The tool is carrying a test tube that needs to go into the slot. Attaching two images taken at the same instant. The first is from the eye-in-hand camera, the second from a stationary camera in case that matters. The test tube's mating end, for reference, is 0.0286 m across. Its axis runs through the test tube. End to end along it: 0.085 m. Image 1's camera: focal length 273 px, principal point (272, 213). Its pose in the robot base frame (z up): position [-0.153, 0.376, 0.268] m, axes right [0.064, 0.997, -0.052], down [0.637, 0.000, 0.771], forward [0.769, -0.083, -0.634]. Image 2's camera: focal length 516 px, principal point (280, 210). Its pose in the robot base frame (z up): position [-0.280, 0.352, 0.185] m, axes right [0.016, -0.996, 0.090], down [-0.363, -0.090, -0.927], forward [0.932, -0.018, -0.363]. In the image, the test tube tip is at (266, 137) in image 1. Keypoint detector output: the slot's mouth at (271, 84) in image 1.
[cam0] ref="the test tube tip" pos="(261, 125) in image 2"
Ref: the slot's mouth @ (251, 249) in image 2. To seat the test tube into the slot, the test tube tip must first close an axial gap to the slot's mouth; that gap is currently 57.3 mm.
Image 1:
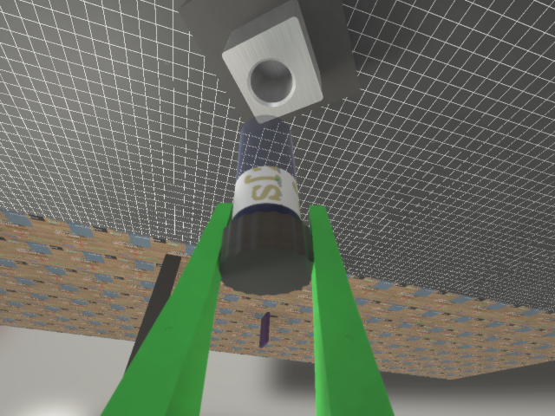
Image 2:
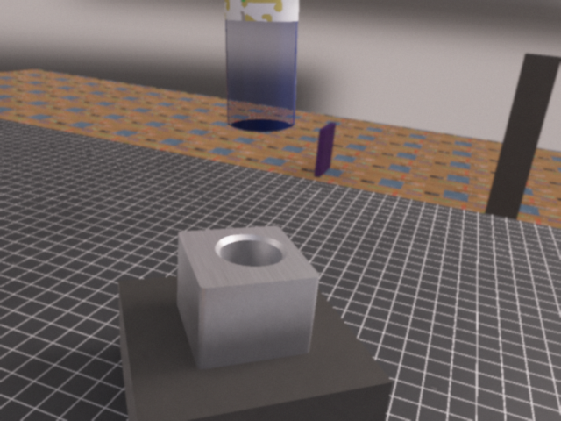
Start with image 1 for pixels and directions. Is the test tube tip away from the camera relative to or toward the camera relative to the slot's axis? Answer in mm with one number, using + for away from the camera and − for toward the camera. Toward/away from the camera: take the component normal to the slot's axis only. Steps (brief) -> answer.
Image 1: tip at (266, 137), slot at (271, 84)
Image 2: tip at (261, 125), slot at (251, 249)
Let g be the gap along the axis, d the offset away from image 1's camera, and s the offset to the right in image 1
s ≈ 0.5 mm
In image 1 it looks 27.1 mm out along the axis: 0.43 g + 0.9 d = 27.1
In image 2 it looks 52.8 mm out along the axis: 0.9 g + 0.43 d + 0.09 s = 52.8
Solving: g = 57.3 mm, d = 2.7 mm
Answer: +2.7

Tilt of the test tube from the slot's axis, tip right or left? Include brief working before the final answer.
Tip at (266, 137)
50 mm back along its center line: (266, 203)
If it were straight, that would be at (258, 204)
The difference has a component of 7.8 px right
At about 2.26 px/mm, that's 7.8 / 2.26 = 3.5 mm
Its tail end leans asin(3.5 / 50) = 4° that way, so its tip points left
Answer: Left

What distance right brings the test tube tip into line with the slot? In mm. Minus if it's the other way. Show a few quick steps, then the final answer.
Tip at (266, 137), slot at (271, 84)
Gap along the axis ≈ 57.3 mm
Pushed straight in, it lands at (271, 88)
Its miss has a component of 0.8 px right
Scale that way ≈ 1.46 px/mm
Offset = 0.8 / 1.46 = 0.5 mm
Answer: -0.5

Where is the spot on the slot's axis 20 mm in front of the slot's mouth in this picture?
(269, 98)

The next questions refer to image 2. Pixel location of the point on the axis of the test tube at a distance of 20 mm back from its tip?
(261, 77)

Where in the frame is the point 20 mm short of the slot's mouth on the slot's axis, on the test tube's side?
(254, 209)

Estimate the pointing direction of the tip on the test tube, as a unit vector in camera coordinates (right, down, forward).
[-0.02, 0.93, 0.37]

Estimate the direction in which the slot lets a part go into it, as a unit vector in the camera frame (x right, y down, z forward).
[-0.09, 0.93, 0.36]

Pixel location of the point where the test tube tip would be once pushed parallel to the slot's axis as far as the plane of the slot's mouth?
(251, 246)
